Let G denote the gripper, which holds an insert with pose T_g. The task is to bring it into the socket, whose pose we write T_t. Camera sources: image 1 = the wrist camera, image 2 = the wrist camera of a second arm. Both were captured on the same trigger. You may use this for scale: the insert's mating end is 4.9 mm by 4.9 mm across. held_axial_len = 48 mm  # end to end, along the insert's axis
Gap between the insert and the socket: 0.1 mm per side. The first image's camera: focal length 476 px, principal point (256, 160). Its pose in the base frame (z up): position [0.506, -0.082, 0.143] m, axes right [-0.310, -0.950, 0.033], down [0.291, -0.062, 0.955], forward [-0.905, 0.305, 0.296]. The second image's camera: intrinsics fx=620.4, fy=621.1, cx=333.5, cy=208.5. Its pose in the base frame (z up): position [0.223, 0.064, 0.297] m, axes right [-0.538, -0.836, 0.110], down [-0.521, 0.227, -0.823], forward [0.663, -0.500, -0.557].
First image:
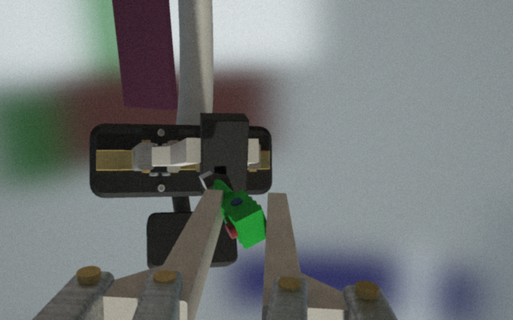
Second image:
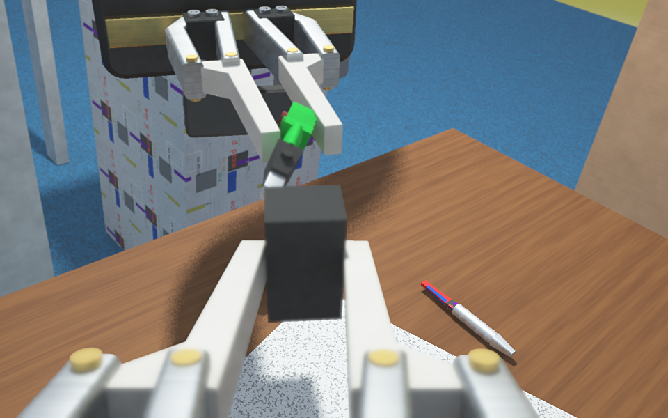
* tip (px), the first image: (206, 178)
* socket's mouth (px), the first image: (220, 171)
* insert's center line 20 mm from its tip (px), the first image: (223, 196)
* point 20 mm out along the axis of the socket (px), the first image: (224, 187)
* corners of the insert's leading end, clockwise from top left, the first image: (198, 175), (210, 170), (214, 180), (203, 186)
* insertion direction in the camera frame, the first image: [-0.16, -0.27, 0.95]
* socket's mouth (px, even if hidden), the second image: (294, 216)
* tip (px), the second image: (269, 195)
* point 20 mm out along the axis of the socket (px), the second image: (291, 177)
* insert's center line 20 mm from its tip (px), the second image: (284, 159)
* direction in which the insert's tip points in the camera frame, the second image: [-0.14, 0.55, -0.82]
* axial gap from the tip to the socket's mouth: 13 mm
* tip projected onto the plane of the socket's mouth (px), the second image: (270, 222)
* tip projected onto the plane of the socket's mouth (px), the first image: (204, 168)
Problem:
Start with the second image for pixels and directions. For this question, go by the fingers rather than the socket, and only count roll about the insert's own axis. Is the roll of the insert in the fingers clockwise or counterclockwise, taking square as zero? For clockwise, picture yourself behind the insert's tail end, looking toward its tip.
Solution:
counterclockwise
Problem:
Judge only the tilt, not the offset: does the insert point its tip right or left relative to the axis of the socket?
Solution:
left
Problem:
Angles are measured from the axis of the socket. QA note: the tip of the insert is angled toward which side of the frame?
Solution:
Left
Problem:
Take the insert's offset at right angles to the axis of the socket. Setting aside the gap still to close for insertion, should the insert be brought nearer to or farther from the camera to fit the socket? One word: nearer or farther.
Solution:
nearer
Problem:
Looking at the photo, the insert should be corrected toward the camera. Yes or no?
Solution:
Yes
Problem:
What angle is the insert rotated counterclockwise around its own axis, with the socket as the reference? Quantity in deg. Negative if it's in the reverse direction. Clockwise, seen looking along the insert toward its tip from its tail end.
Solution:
22
